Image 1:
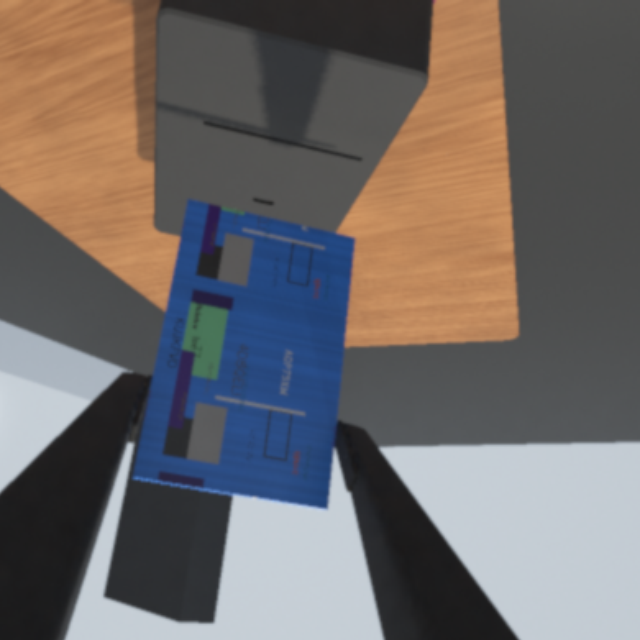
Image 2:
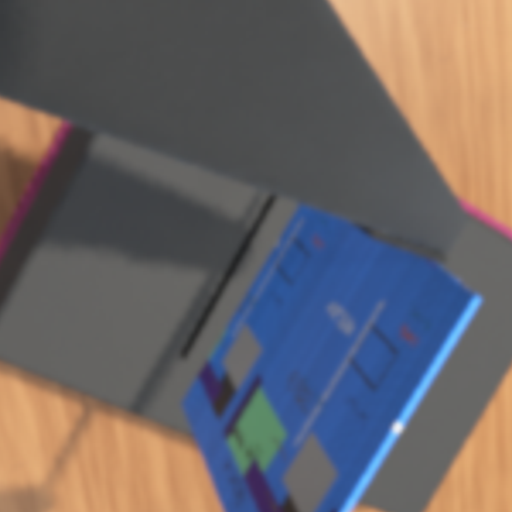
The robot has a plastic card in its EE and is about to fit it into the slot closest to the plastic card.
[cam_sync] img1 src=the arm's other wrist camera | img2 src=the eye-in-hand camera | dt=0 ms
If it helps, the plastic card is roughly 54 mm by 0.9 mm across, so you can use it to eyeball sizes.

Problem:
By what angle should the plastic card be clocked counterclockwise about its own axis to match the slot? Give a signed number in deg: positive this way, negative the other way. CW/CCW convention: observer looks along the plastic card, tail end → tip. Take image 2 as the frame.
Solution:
1
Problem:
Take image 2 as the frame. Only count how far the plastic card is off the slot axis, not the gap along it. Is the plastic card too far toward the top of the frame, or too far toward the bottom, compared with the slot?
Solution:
Too far toward the top
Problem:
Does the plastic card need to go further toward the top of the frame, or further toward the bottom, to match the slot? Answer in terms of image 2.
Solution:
Further toward the bottom
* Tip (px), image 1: [273, 218]
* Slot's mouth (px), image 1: [283, 141]
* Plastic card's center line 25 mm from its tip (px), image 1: [262, 291]
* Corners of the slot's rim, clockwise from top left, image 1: [205, 121], [361, 157], [359, 160], [205, 125]
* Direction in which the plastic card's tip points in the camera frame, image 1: [0.15, -0.95, 0.26]
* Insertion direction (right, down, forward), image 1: [0.15, -0.95, 0.26]
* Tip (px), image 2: [252, 288]
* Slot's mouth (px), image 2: [240, 253]
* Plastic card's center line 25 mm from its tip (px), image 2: [278, 327]
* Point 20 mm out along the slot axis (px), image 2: [258, 278]
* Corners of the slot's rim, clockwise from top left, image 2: [296, 146], [303, 150], [186, 358], [179, 354]
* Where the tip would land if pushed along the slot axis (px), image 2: [223, 246]
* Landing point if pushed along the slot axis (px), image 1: [285, 133]
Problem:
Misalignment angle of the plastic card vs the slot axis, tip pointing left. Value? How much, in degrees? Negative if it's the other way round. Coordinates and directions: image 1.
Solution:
0
